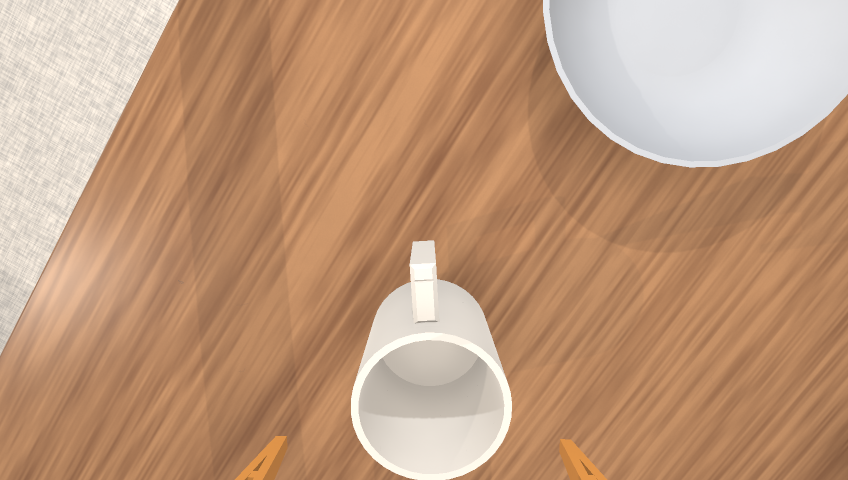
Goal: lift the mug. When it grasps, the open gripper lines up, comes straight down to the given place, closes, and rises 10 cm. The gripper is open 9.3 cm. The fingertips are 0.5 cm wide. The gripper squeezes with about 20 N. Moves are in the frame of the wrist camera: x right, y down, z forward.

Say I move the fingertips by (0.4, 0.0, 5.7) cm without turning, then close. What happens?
It's held firmly, and lifts cleanly.
